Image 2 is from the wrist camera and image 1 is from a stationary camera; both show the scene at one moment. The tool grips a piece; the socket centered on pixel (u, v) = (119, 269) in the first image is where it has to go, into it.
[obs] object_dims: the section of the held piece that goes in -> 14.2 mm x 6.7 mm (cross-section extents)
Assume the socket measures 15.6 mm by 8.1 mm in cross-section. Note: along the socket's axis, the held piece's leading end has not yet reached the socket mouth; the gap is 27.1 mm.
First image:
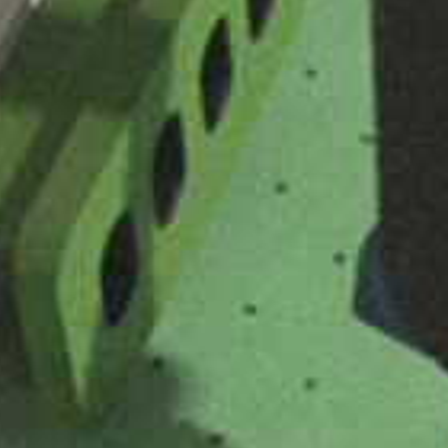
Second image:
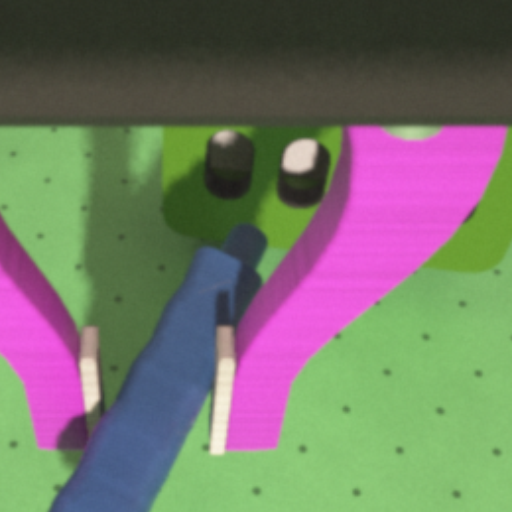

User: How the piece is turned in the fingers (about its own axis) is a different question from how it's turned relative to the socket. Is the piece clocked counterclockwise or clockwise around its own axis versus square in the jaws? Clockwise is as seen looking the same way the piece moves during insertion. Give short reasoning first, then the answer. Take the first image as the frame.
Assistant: Across its leading end, its midline runs from [353, 282] to [386, 249]
Square in the fingers, that would run from [353, 286] to [386, 245]
So it's rolled about 12° clockwise
Answer: clockwise
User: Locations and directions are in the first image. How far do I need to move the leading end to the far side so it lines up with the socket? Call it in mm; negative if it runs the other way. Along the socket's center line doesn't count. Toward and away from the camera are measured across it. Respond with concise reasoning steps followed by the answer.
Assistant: The first image: leading end at [370, 265], socket at [119, 269]
The second image: leading end at [243, 251], socket at [228, 166]
Let g be the gap along the axis, d the offset away from the first image's camera, and s the offset downward in the first image
s ≈ -7.9 mm
In the first image it looks 25.4 mm out along the axis: 0.96 g + 0.29 d = 25.4
In the second image it looks 5.3 mm across the axis (right is positive): 0.59 d - 0.8 s = 5.3
Solving: g = 27.0 mm, d = -1.7 mm
Answer: 1.7
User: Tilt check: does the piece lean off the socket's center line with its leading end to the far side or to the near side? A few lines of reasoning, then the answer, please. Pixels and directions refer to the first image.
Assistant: If it were straight, the piece would be seen about 78° from end-on
It's seen about 71° from end-on
Its tail end leans 78 - 71 = 7° to the near side, so its leading end points to the far side
Answer: far side
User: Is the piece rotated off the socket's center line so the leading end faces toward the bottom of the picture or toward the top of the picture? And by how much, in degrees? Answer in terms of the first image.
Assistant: 12 degrees up
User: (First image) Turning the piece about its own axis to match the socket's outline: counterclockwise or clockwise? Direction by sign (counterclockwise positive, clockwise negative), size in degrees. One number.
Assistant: 12
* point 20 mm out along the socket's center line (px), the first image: [290, 319]
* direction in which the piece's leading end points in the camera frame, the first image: [-0.85, -0.43, 0.30]
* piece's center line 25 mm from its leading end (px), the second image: [185, 360]
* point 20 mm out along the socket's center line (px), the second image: [213, 241]
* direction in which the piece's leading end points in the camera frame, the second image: [0.41, -0.76, 0.50]
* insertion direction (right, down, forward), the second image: [0.18, -0.82, 0.54]
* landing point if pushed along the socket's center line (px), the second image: [261, 146]
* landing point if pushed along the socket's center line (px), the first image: [135, 198]
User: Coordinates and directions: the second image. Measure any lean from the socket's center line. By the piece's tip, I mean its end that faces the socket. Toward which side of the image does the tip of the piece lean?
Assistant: Right
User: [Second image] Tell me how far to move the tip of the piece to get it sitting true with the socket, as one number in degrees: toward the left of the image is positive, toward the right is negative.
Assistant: 14°
